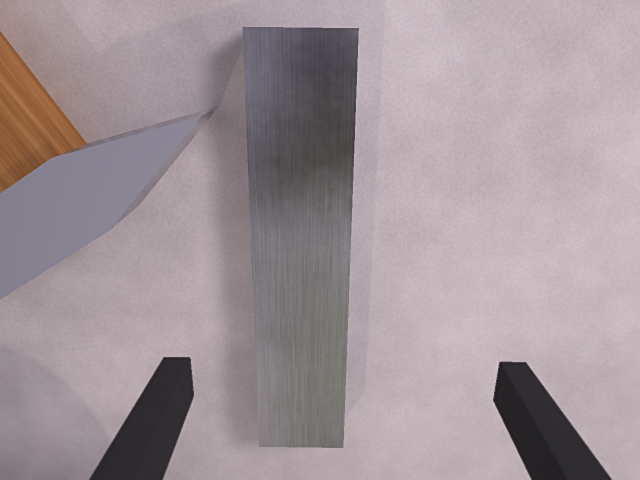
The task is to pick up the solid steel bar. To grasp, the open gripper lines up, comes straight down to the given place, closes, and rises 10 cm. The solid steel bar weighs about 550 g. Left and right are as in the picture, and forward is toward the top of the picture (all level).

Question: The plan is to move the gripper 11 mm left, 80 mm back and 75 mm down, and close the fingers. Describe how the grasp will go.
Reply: It swings in the fingers, since they grip too far from its center of mass.

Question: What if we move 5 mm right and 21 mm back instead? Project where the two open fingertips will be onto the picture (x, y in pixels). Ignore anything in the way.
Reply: (222, 456) and (505, 461)
